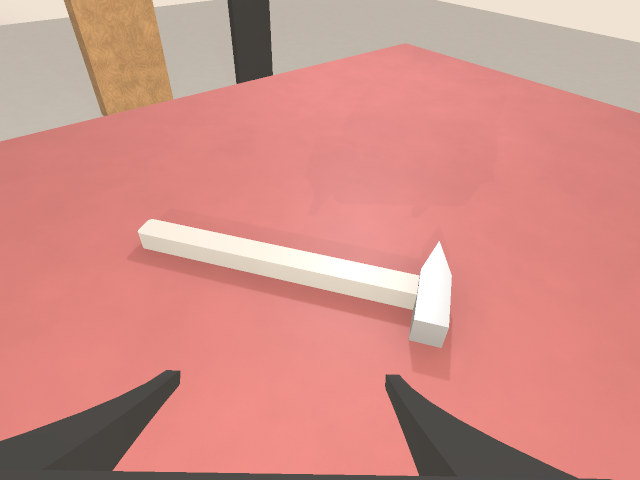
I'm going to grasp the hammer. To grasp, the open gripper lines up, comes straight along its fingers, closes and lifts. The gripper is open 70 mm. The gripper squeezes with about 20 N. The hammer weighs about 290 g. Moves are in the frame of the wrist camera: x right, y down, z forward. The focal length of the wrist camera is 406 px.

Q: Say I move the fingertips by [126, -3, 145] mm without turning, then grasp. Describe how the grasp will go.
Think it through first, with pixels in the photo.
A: Open fingertips: [431, 302] and [531, 304]
Their height above the table: 12 mm
Way in: a finger hits the hammer at [439, 310].
Answer: A finger hits the hammer on the way in.

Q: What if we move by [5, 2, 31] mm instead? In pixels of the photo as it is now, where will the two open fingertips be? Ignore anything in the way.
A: [217, 355] and [384, 358]

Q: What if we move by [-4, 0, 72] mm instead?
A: [219, 330] and [354, 332]

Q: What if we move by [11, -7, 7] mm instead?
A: [216, 350] and [411, 354]

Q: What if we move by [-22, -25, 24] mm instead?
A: [145, 293] and [320, 296]
